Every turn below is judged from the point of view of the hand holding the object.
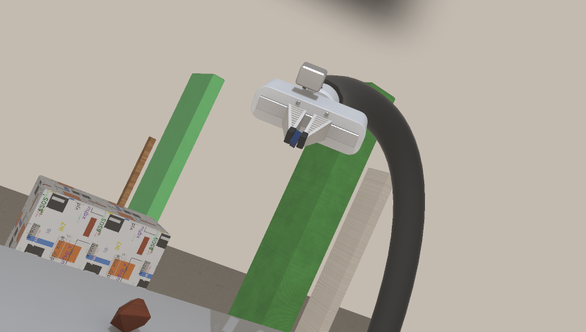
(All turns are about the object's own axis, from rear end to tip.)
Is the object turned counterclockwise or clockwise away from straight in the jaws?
Counterclockwise
